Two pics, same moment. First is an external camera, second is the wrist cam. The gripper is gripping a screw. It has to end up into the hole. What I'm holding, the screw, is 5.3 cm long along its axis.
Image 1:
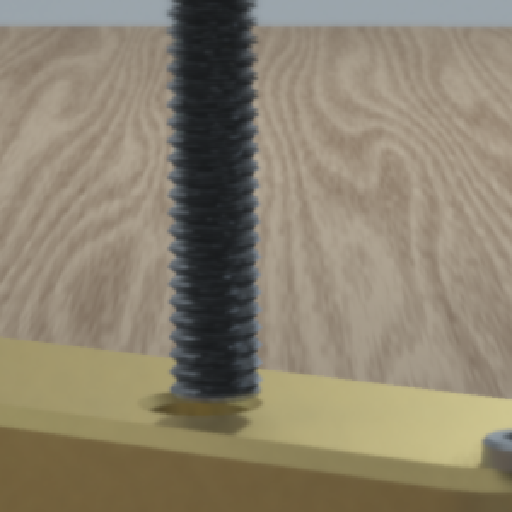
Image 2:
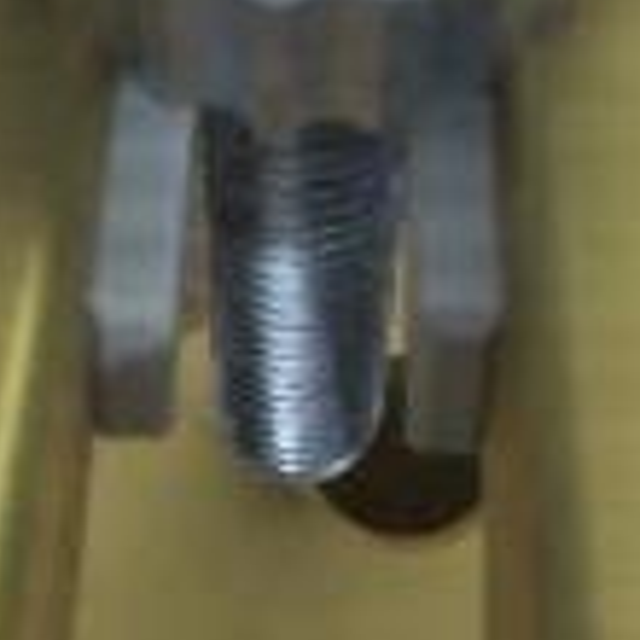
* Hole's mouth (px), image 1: [199, 402]
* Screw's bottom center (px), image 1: [216, 394]
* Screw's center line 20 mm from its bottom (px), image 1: [213, 160]
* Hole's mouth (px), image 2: [404, 437]
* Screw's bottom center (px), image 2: [297, 404]
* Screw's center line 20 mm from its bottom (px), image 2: [302, 218]
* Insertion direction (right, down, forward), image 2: [-0.04, 0.51, 0.86]
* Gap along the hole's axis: 1.8 mm
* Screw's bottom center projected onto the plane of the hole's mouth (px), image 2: [296, 418]
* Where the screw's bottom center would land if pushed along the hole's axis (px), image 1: [216, 414]

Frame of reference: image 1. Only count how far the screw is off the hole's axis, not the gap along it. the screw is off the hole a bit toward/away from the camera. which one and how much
toward, 4.9 mm

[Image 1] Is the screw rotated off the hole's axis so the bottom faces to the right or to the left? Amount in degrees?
Right, 1°

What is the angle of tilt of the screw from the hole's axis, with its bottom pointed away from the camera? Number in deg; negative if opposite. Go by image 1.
1

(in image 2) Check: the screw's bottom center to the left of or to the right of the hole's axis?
Left
